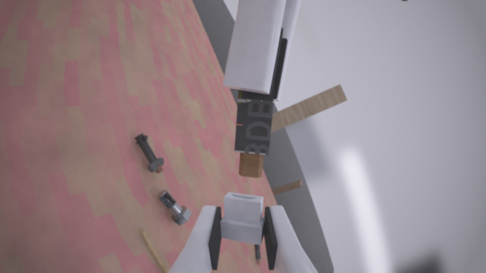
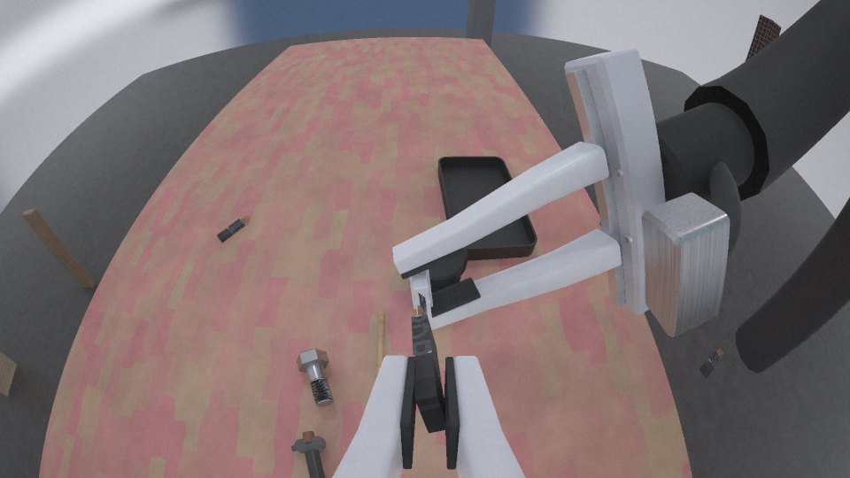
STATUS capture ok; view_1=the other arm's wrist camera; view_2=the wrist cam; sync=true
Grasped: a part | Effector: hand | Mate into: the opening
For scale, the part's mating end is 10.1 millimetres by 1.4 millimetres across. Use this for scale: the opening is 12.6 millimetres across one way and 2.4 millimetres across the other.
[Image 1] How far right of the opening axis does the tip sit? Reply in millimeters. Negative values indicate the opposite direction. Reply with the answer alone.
2.5

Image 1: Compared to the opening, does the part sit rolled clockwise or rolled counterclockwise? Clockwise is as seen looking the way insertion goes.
Counterclockwise

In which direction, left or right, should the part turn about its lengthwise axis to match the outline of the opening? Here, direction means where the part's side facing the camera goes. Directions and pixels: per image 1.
Left

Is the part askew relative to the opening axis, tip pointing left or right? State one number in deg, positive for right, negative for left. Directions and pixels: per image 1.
-3

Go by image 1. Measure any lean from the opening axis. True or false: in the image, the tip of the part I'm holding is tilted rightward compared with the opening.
False

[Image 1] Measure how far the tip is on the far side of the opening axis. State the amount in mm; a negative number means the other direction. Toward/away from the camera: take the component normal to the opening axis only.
0.2

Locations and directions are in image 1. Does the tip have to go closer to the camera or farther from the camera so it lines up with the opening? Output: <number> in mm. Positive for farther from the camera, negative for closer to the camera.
-0.2

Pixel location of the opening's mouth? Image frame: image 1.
(243, 196)

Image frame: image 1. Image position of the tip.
(249, 176)

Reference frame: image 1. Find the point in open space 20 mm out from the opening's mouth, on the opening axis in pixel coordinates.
(244, 153)

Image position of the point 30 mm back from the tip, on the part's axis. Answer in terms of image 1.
(255, 105)

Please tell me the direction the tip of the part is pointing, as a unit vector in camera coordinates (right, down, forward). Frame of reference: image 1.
[-0.07, 0.98, 0.16]

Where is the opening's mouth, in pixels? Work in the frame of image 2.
(423, 305)

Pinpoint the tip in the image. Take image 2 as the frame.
(422, 314)

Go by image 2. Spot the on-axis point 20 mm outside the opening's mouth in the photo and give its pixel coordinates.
(427, 336)

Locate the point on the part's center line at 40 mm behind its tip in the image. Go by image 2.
(429, 390)

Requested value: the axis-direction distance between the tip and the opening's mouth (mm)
9.8 mm

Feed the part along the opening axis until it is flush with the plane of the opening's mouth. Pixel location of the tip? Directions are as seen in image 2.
(420, 300)

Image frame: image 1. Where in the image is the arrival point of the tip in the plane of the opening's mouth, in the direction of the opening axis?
(249, 196)

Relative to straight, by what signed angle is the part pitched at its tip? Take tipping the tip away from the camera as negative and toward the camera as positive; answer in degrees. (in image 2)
-3°

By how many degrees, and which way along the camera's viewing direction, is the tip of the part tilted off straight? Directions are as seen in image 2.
3° away from the camera

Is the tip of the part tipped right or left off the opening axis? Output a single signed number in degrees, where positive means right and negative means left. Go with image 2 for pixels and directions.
1
